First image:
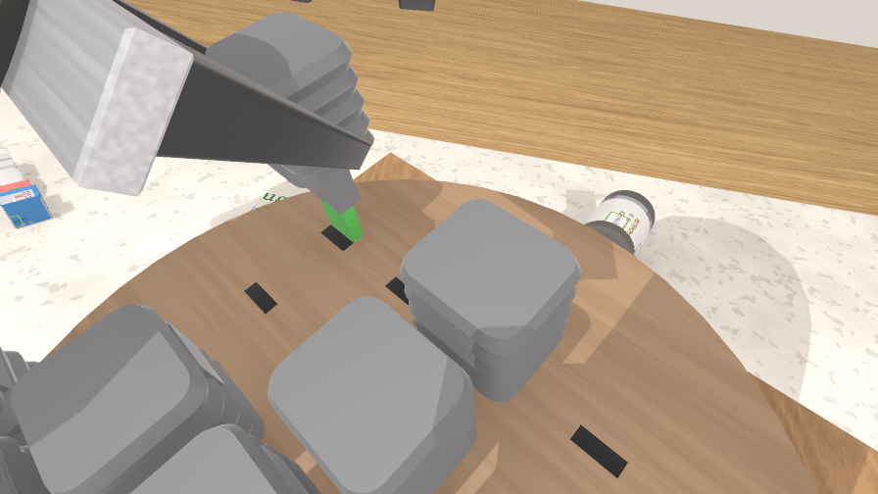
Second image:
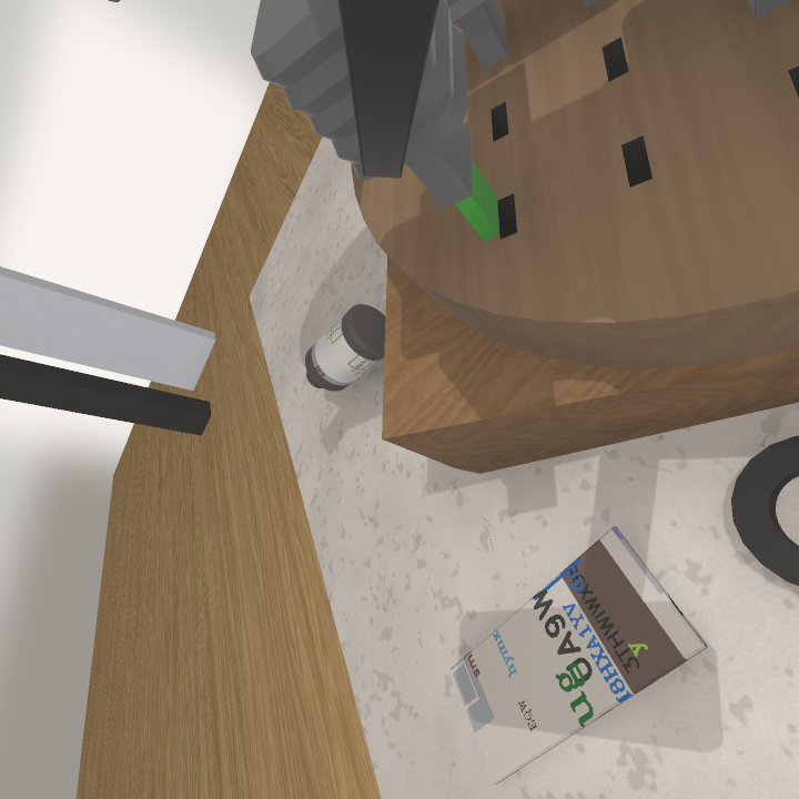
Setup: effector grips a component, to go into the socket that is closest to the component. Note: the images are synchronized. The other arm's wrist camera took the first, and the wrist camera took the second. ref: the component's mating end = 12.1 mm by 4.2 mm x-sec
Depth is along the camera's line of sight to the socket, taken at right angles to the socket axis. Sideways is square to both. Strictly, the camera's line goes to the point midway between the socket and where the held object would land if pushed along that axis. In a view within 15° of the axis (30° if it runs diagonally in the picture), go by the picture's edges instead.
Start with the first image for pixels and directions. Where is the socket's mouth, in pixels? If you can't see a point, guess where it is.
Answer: (336, 237)
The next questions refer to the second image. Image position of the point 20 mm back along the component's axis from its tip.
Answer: (453, 167)
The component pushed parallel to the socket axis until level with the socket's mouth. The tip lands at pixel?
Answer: (491, 220)
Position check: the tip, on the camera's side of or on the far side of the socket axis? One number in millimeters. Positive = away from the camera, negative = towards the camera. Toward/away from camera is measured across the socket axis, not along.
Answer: 2.3
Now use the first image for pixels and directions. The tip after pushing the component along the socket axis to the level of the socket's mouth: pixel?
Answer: (347, 231)
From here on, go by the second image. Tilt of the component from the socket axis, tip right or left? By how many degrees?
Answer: 0 deg
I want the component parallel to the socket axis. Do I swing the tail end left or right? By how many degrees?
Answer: 0 deg
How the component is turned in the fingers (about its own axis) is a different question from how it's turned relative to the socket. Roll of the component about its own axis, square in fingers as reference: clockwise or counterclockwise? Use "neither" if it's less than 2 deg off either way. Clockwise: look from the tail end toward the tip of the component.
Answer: neither
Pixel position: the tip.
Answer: (491, 219)
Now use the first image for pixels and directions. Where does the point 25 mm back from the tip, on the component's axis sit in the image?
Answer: (326, 177)
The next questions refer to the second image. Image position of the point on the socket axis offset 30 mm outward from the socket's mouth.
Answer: (447, 129)
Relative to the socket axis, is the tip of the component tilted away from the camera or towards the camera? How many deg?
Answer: 0 deg
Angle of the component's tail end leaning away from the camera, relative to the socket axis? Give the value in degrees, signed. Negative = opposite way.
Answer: 0
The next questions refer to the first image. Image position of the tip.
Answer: (347, 230)
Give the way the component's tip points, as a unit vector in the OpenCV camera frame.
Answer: [0.09, 0.59, 0.80]
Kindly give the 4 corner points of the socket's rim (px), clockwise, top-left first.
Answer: (320, 232), (330, 224), (353, 242), (343, 251)
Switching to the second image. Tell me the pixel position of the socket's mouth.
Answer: (507, 216)
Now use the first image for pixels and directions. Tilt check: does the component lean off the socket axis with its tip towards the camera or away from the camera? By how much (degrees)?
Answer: 0 deg
